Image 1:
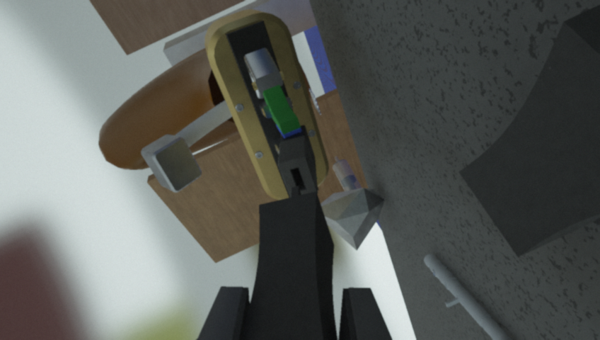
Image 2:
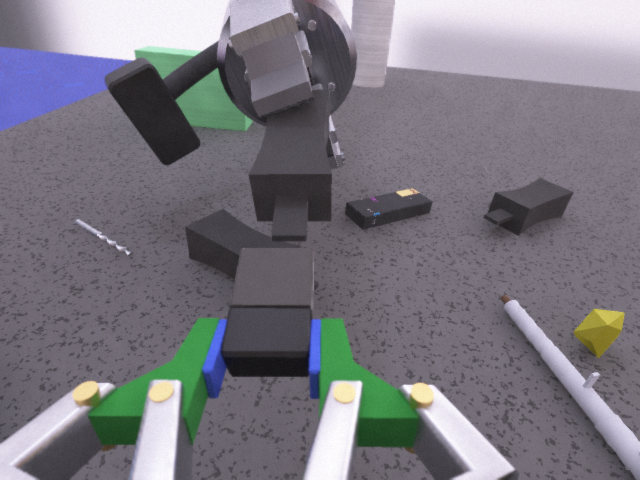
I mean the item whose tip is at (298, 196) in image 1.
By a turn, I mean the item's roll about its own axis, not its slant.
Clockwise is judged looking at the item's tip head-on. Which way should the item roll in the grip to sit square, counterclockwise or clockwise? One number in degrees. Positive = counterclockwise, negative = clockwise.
17.3

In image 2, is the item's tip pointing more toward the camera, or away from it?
Toward

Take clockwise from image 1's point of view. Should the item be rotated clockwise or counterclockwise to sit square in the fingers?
Clockwise

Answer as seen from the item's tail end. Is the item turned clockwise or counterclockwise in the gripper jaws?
Counterclockwise

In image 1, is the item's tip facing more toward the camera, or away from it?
Away
